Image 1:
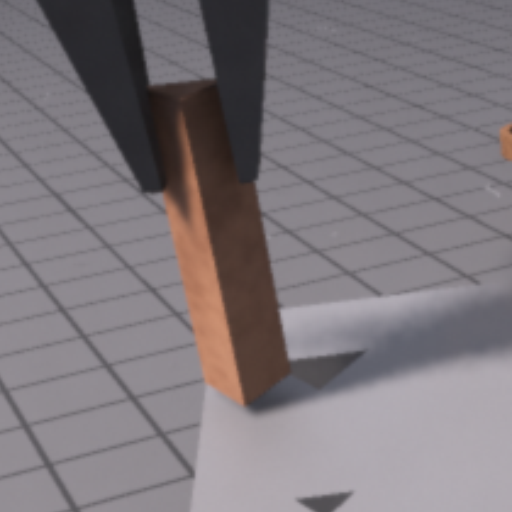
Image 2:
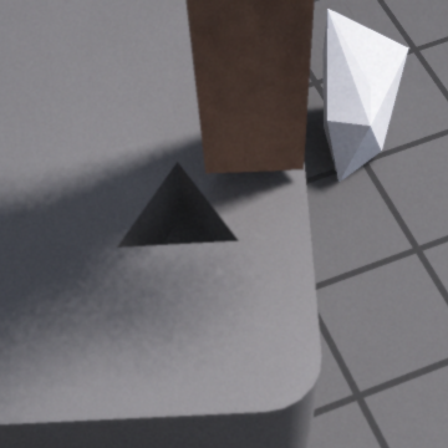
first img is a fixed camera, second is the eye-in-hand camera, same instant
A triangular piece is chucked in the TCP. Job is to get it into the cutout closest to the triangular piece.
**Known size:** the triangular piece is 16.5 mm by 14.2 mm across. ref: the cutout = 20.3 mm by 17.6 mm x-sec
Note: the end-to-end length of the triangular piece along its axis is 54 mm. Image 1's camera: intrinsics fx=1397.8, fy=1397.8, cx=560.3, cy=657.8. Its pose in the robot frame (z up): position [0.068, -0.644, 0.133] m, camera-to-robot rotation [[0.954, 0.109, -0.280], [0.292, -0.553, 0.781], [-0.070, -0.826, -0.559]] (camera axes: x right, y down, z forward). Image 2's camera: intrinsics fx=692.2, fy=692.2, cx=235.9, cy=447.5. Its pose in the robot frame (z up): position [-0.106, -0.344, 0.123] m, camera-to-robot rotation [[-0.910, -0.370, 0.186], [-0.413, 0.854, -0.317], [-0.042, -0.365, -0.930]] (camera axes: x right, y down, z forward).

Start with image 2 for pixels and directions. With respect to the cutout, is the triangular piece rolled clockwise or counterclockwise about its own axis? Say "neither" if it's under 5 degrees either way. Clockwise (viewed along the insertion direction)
neither
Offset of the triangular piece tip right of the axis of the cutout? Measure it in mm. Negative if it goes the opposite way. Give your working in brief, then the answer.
Bottom at [253, 151], cutout at [177, 215]
Gap along the axis ≈ 1.9 mm
Pushed straight in, it lands at [254, 159]
Its miss has a component of 81.5 px right
Scale that way ≈ 5.85 px/mm
Offset = 81.5 / 5.85 = 13.9 mm
So: 13.9
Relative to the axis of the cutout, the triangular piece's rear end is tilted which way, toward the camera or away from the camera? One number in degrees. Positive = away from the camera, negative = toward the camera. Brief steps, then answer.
If it were straight, the triangular piece would be seen about 45° from end-on
It's seen about 45° from end-on
Its rear end leans 45 - 45 = 0°
So: 0
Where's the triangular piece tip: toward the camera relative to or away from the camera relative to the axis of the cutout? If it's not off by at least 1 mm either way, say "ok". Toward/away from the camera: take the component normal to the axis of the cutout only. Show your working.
Image 2: bottom at [253, 151], cutout at [177, 215]
Image 1: bottom at [247, 388], cutout at [318, 367]
Let g be the gap along the axis, d the offset away from image 2's camera, and s the offset to the right in image 2
s ≈ 13.9 mm
In image 2 it looks 8.2 mm out along the axis: 0.65 g + 0.76 d - 0.07 s = 8.2
In image 1 it looks -2.1 mm out along the axis: 0.93 g - 0.36 d = -2.1
Solving: g = 1.8 mm, d = 10.5 mm
So: away
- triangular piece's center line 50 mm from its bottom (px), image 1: [190, 113]
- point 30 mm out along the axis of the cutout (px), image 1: [291, 215]
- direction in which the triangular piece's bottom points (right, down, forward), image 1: [0.07, 0.83, 0.56]
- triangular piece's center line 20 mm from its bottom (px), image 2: [251, 45]
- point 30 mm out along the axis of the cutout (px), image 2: [149, 56]
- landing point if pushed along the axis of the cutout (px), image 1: [249, 397]
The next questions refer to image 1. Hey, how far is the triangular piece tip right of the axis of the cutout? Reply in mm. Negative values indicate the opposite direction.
-14.1
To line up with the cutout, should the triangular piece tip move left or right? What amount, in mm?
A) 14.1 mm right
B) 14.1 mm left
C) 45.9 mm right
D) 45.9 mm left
A
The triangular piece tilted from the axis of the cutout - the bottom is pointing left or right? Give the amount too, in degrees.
0 degrees
